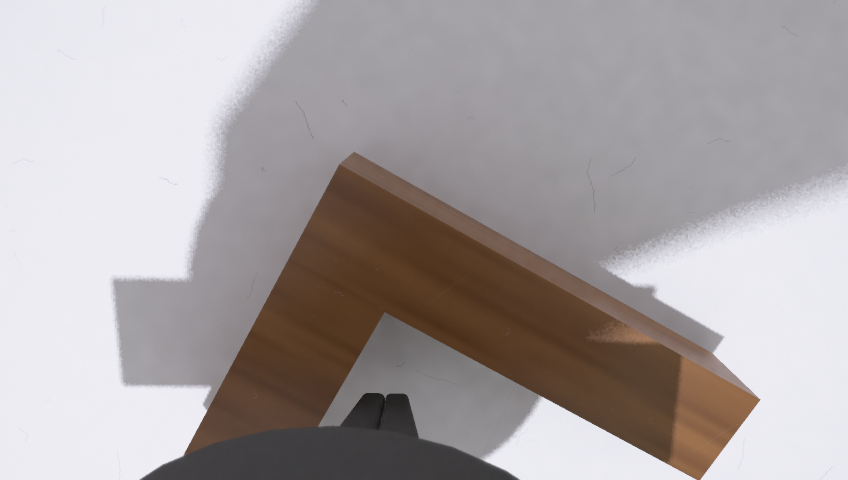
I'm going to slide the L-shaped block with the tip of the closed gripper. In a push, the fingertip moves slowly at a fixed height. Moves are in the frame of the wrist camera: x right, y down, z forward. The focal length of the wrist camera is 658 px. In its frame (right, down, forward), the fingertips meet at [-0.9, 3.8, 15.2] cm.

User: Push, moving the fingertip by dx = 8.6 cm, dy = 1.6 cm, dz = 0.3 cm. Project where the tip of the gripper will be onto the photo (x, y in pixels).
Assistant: [751, 470]

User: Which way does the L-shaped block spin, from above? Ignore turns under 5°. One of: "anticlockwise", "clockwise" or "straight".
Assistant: straight
